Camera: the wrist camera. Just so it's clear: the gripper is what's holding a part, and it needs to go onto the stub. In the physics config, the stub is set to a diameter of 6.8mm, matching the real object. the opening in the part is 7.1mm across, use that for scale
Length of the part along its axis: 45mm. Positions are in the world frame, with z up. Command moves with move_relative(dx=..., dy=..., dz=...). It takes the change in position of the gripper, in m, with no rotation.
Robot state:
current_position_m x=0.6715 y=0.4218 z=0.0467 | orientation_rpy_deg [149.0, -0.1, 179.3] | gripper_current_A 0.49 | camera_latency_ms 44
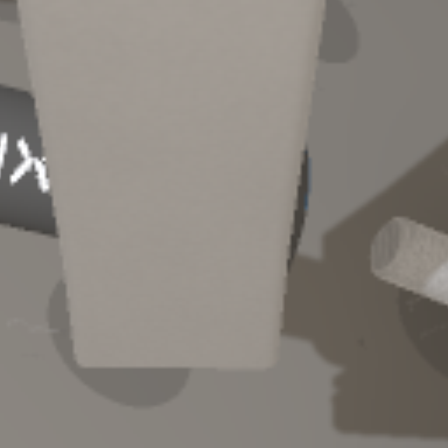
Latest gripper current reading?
0.49 A
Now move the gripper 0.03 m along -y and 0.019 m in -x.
move_relative(dx=-0.0190, dy=-0.0300, dz=0.0000)
